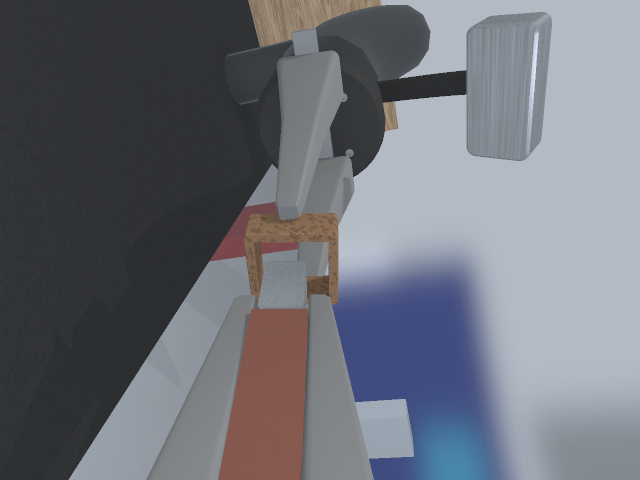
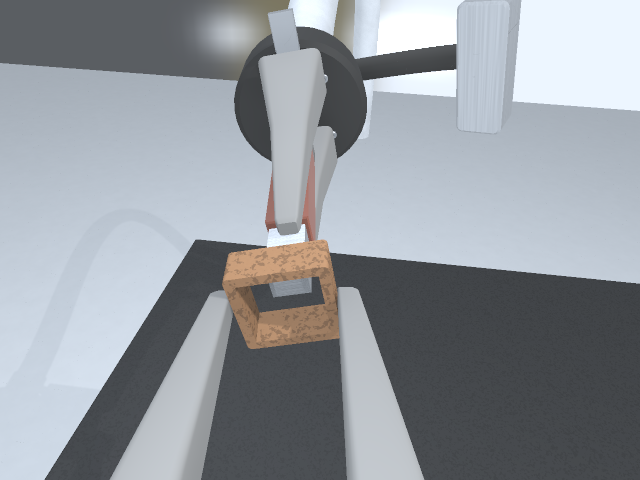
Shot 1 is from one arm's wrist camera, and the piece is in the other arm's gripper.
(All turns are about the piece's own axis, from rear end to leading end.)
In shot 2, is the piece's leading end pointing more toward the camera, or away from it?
away
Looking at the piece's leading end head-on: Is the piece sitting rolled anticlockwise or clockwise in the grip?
clockwise
